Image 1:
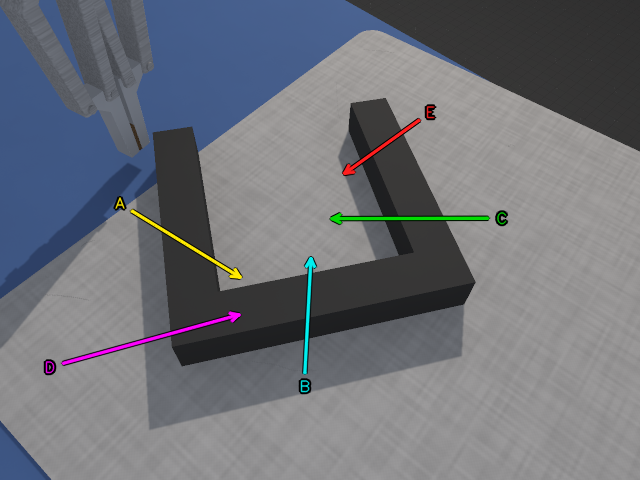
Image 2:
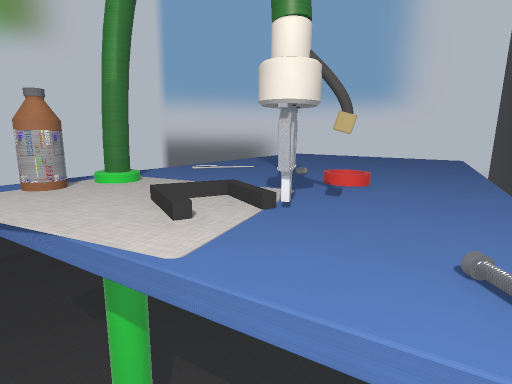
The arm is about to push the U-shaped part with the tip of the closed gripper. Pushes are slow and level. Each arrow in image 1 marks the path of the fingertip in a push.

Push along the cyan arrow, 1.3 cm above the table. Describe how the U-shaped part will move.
It slides along with almost no turn.
